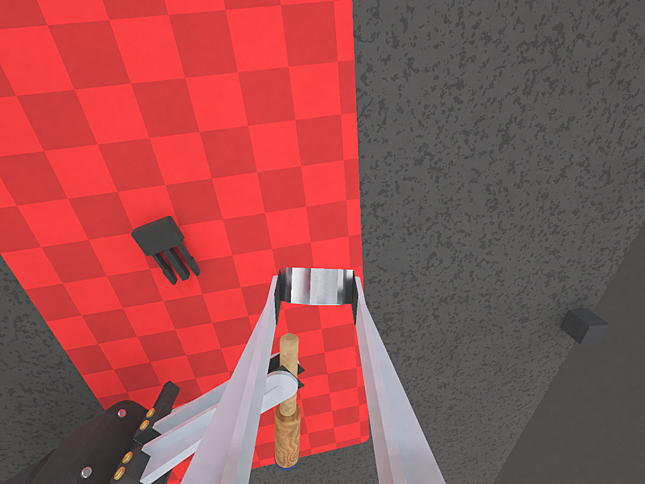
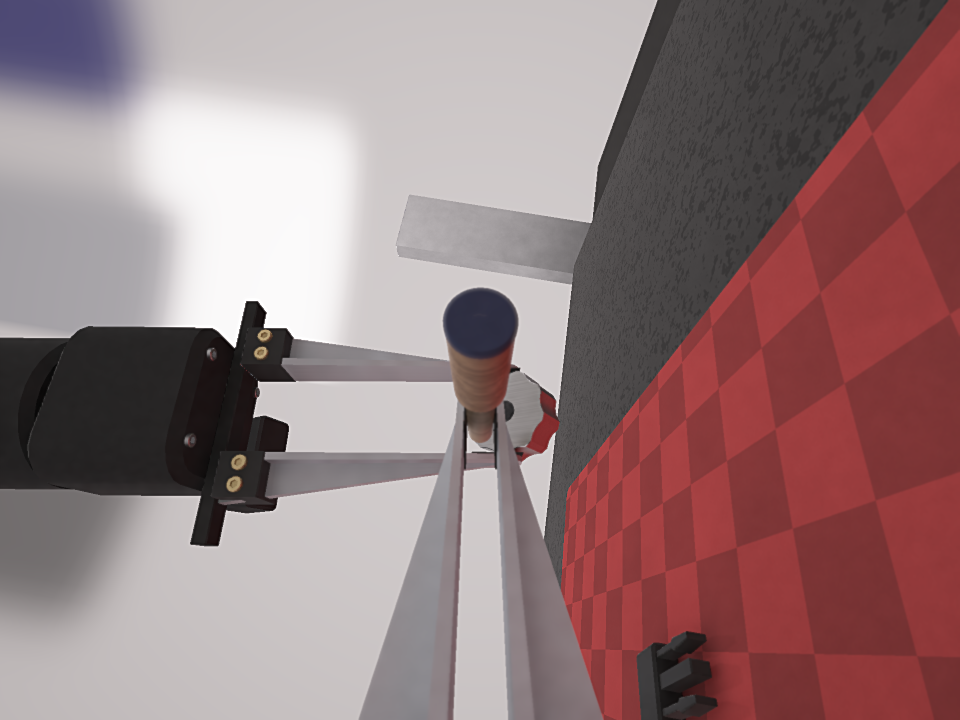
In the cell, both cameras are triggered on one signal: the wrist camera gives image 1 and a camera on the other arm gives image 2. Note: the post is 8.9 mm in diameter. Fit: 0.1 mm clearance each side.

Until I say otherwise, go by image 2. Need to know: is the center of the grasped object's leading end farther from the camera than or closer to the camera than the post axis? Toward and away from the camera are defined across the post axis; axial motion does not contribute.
farther

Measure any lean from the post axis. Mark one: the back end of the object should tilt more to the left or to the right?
left

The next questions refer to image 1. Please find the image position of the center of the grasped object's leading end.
(316, 301)

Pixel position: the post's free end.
(289, 336)

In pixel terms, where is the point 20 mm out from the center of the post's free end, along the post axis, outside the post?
(290, 302)

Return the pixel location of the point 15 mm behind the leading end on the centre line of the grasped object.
(317, 270)

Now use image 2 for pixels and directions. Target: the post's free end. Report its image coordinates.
(480, 432)

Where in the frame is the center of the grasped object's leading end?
(504, 411)

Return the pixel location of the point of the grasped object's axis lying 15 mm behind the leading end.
(520, 419)

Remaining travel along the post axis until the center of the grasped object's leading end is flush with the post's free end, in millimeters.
14.0 mm

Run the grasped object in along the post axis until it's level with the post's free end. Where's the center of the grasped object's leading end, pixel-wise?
(505, 401)

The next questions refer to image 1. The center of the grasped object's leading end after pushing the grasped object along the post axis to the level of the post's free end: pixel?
(314, 324)

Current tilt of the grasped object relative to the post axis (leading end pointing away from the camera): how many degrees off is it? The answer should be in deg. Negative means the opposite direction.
-30

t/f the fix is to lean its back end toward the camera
true
